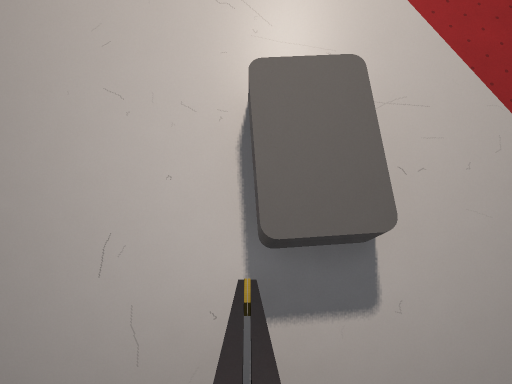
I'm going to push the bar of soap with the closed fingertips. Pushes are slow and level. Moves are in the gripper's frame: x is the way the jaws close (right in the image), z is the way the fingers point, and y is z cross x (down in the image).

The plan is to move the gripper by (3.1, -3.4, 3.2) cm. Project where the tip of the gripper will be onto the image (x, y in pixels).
(311, 183)

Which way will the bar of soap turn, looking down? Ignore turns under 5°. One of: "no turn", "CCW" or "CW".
CCW
